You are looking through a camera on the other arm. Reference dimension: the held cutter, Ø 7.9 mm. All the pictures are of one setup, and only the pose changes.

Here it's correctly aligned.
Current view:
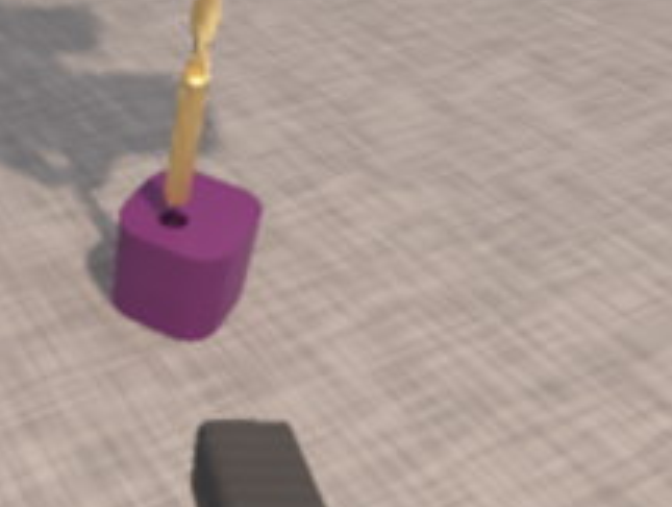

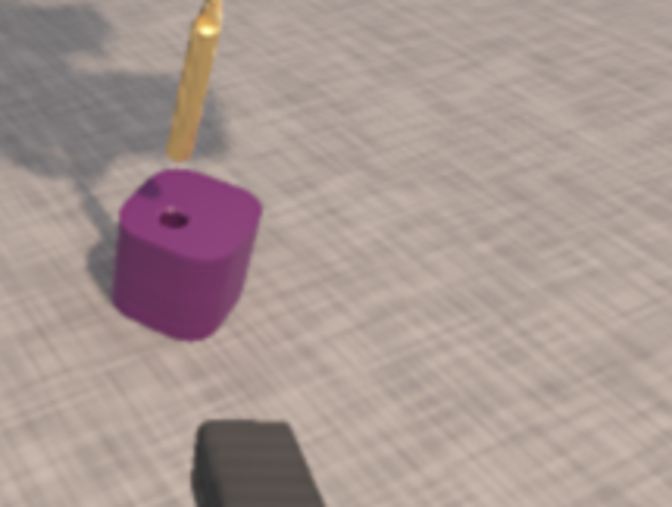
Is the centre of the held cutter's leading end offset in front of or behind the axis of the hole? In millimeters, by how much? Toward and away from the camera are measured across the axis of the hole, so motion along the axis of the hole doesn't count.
Behind, 1.7 mm
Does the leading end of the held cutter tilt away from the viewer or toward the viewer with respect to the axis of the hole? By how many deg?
Away, 3°
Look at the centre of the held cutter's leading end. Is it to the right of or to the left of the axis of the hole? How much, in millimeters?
Left, 1.4 mm
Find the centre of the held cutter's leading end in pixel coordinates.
[177, 156]

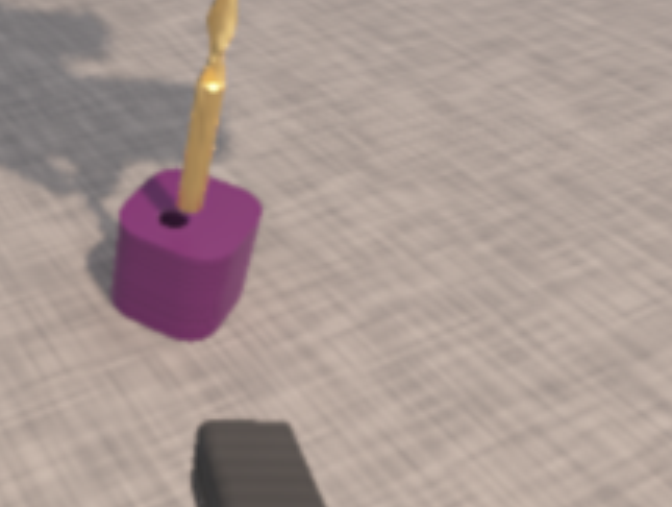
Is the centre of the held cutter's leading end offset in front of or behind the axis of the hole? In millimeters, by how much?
In front, 4.5 mm
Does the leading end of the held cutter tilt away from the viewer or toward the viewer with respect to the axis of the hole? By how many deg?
0°
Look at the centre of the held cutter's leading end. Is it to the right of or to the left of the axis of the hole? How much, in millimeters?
Right, 4.5 mm
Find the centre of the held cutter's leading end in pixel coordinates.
[189, 207]

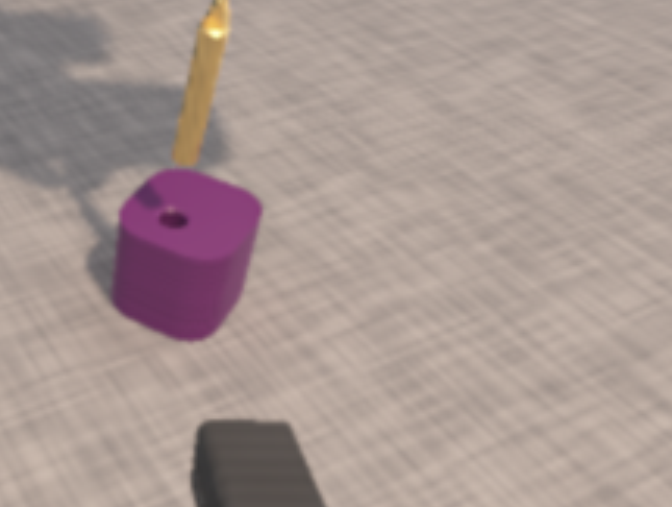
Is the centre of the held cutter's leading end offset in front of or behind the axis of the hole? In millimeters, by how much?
In front, 4.9 mm
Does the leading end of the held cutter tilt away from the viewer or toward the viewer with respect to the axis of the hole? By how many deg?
Away, 4°
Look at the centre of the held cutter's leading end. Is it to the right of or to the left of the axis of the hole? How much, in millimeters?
Right, 0.6 mm
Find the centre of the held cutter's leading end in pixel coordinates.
[184, 159]

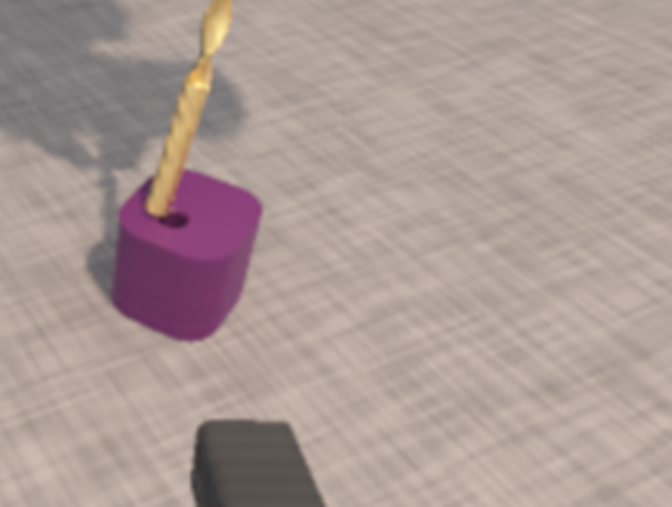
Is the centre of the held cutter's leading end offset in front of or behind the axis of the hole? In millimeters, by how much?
Behind, 0.5 mm
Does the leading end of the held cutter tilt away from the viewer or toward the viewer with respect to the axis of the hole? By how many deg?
Toward, 14°
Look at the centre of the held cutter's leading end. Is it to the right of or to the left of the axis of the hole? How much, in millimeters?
Left, 5.4 mm
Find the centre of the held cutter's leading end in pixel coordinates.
[156, 212]

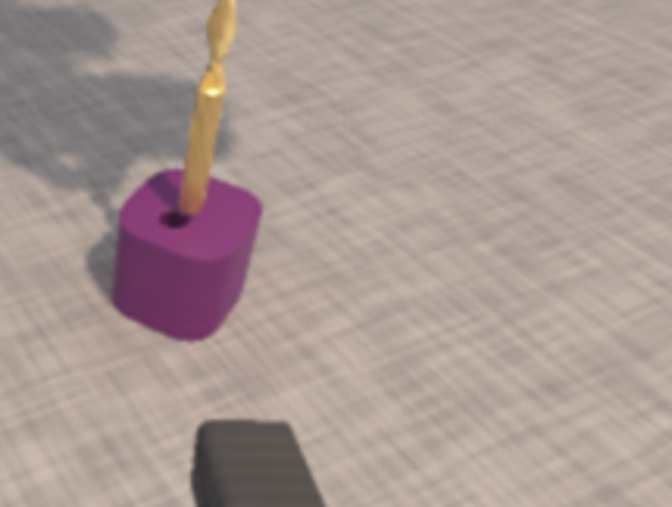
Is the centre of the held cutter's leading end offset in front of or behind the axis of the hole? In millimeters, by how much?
Behind, 1.6 mm
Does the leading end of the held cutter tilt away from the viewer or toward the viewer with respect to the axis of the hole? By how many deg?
0°
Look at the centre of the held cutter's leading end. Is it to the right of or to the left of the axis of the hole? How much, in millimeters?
Right, 4.9 mm
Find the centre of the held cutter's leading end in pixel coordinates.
[190, 208]

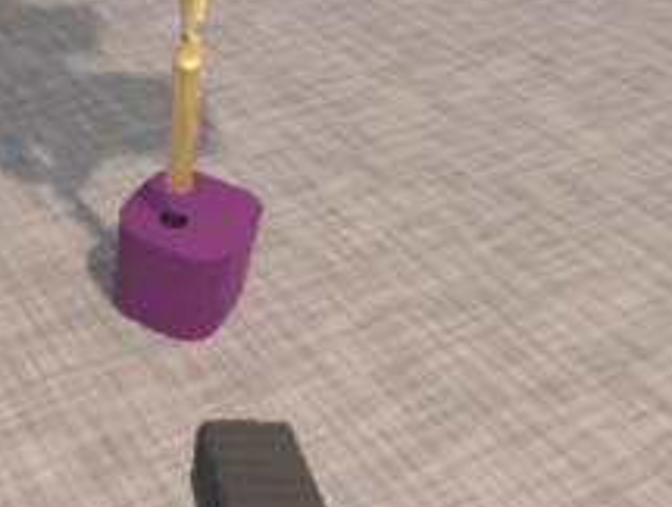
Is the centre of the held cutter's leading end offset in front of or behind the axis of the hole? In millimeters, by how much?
In front, 2.2 mm
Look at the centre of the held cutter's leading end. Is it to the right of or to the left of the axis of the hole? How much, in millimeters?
Right, 0.3 mm
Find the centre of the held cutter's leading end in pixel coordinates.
[178, 188]

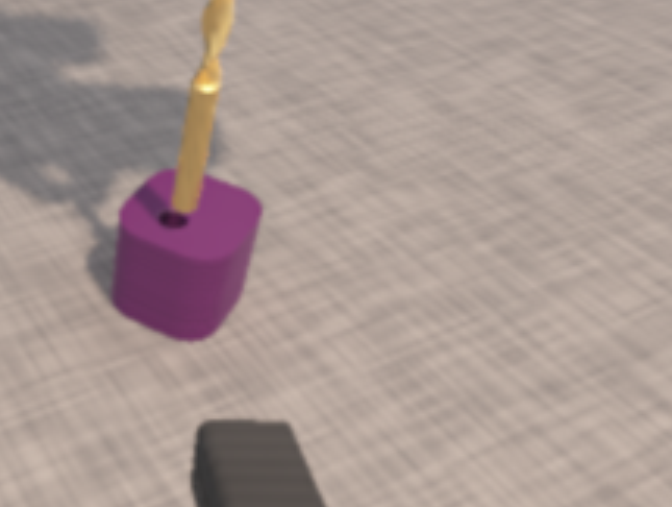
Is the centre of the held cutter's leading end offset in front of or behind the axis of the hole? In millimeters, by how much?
In front, 7.4 mm
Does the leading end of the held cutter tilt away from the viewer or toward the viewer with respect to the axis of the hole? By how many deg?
Away, 3°
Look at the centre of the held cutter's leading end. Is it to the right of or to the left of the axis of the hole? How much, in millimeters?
Right, 2.8 mm
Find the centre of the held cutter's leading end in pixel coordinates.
[184, 206]
